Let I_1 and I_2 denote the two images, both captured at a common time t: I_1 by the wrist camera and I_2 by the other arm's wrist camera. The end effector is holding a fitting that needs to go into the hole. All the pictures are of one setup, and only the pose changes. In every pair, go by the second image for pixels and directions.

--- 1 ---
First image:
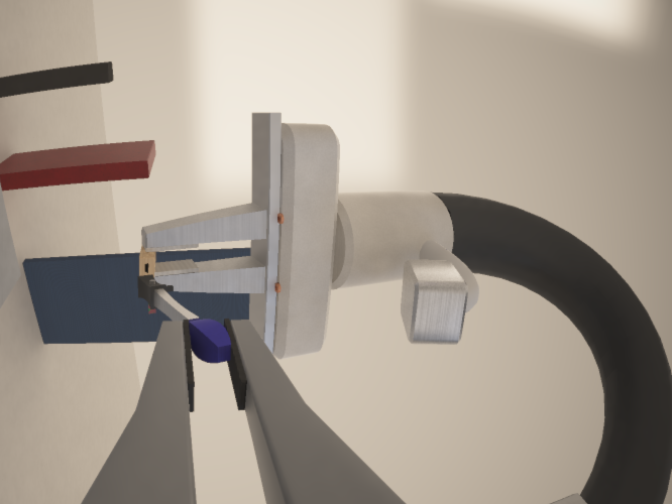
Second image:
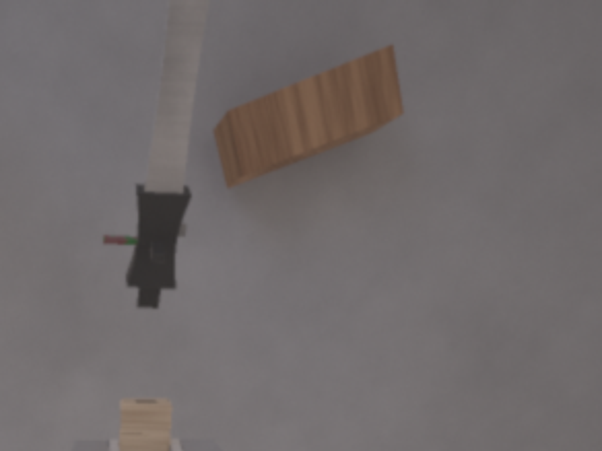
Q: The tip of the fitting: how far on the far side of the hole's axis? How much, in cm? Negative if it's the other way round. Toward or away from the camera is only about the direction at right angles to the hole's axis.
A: 0.10
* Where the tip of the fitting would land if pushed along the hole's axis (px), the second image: (143, 400)

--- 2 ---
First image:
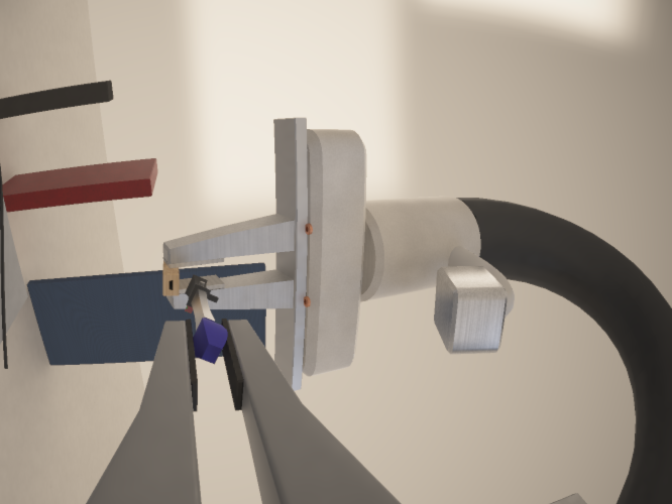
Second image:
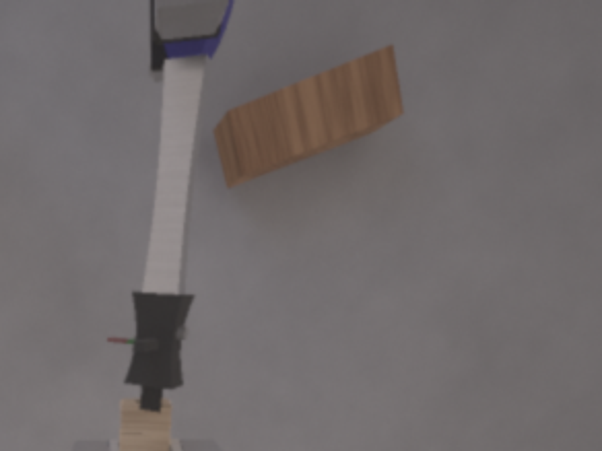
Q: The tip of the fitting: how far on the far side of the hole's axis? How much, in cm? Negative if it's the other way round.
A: -0.98
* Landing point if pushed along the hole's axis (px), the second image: (150, 412)
